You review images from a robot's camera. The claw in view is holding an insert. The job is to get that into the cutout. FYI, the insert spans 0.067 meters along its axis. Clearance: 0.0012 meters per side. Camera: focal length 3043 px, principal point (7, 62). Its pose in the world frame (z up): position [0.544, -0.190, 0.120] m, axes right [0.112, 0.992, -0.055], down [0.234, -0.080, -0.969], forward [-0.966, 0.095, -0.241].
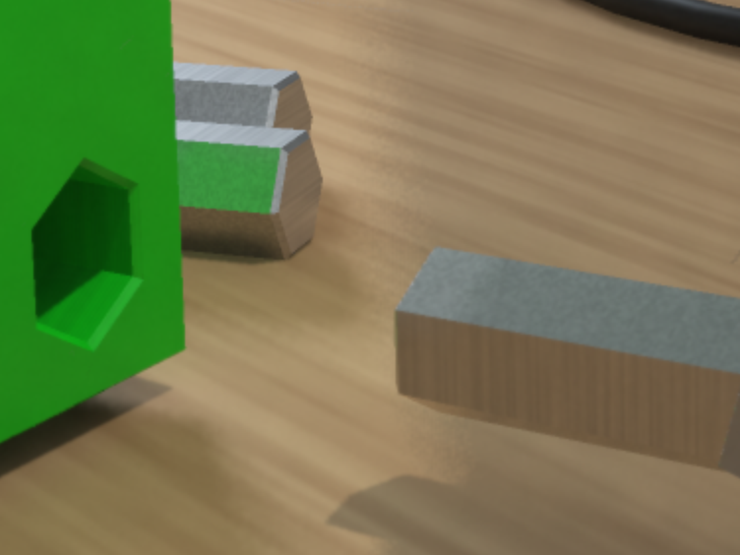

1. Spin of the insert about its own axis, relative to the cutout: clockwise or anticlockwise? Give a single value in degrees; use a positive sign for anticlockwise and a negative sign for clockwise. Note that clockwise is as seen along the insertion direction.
0
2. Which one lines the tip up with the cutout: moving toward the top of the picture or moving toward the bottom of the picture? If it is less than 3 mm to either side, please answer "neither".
neither
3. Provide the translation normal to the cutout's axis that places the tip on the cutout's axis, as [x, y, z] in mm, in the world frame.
[0.0, 0.0, 0.9]
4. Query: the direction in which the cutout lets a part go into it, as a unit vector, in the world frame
[-0.71, -0.70, 0.00]
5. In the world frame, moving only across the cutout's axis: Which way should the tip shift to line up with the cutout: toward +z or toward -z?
+z
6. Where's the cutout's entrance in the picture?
(88, 255)
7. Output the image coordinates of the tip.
(431, 328)
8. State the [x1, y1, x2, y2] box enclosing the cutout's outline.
[36, 168, 138, 341]
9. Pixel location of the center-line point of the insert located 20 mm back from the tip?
(613, 363)
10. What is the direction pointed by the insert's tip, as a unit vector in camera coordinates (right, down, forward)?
[-0.78, -0.11, 0.62]
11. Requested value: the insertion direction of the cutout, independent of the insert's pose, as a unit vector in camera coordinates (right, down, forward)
[-0.78, -0.11, 0.62]
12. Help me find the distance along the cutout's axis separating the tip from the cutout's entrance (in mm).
43
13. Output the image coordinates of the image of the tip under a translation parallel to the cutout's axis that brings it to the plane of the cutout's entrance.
(89, 263)
